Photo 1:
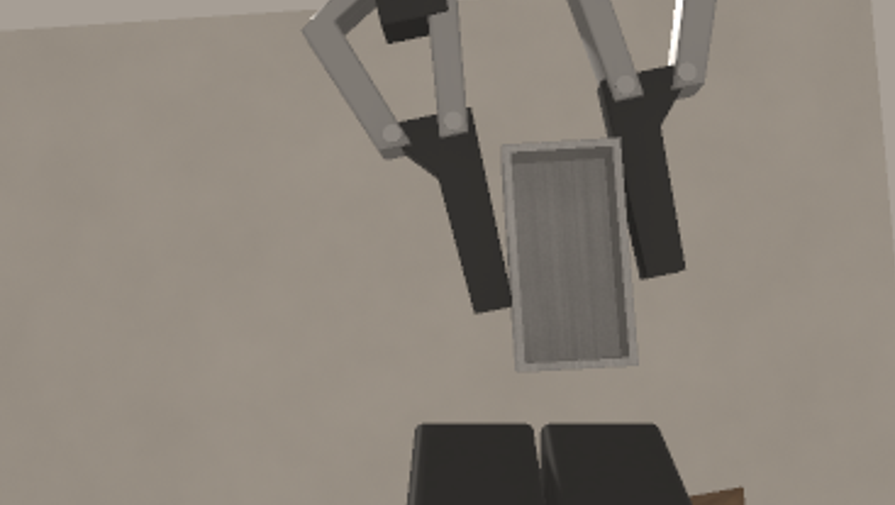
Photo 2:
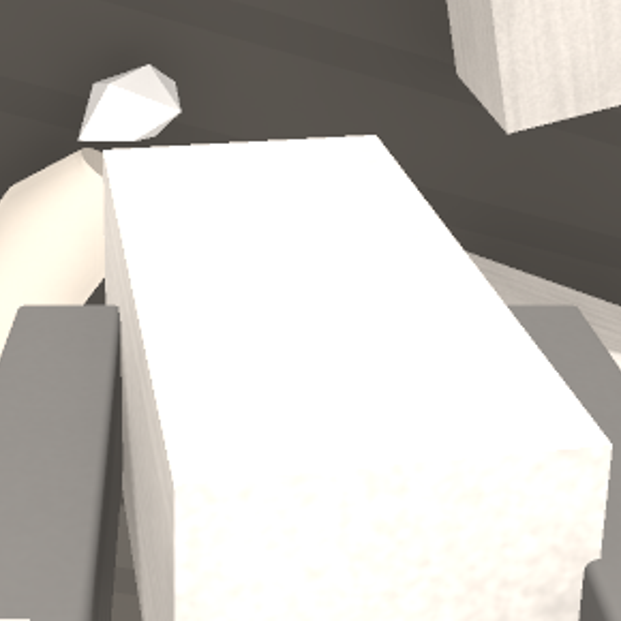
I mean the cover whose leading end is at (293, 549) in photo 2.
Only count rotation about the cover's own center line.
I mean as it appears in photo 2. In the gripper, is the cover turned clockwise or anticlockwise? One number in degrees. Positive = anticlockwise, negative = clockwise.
+8

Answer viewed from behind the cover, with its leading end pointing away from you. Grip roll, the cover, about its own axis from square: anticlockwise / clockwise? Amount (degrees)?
anticlockwise, 8°

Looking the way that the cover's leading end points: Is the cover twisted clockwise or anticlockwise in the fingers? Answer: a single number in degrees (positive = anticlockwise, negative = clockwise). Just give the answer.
+8

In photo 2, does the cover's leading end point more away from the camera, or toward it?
away
